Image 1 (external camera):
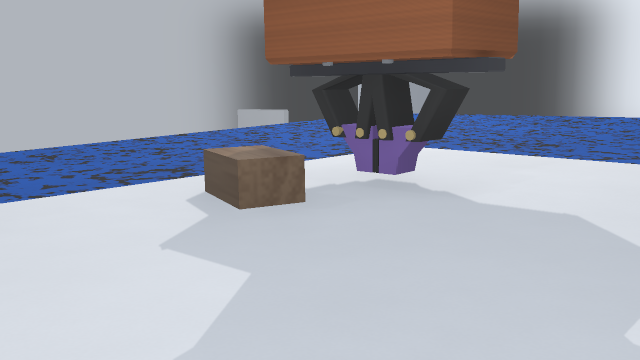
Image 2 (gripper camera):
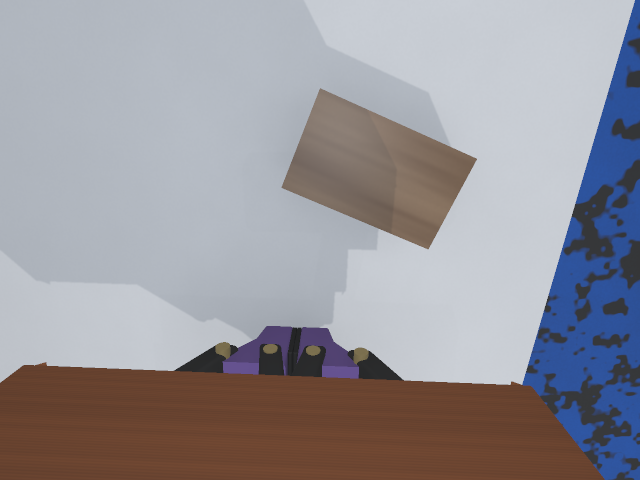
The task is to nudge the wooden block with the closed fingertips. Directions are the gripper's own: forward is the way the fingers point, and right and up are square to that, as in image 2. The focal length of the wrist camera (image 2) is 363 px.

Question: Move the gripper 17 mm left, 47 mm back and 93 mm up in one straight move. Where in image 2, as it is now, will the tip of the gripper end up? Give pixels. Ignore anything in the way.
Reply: (178, 33)

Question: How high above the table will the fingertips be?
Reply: 53 mm

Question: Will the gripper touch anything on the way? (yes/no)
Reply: no
